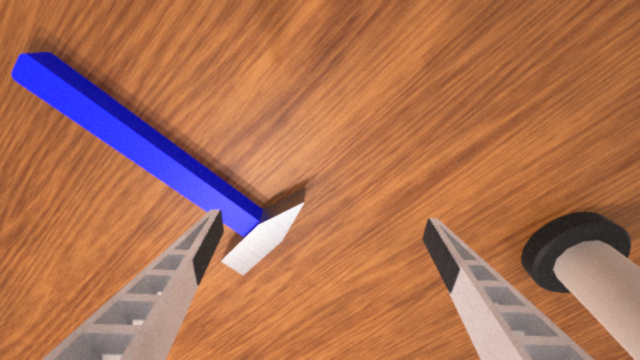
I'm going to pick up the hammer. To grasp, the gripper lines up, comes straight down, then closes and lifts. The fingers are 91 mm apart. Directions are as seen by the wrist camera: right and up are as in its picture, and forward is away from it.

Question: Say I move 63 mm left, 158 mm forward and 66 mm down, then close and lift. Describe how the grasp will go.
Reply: It slips out as the fingers close.

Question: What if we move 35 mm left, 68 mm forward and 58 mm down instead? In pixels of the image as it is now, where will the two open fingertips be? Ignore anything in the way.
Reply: (204, 291) and (337, 296)

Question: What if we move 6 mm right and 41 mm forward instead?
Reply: (257, 210) and (409, 217)

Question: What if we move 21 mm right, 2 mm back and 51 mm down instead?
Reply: (269, 338) and (473, 344)

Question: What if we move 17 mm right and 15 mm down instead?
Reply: (260, 255) and (461, 262)

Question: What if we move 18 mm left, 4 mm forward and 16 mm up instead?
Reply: (185, 185) and (382, 194)

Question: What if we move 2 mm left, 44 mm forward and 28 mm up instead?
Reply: (244, 163) and (395, 170)

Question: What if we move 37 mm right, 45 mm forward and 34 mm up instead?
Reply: (310, 153) and (458, 160)

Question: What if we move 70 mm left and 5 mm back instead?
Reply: (55, 222) and (269, 230)
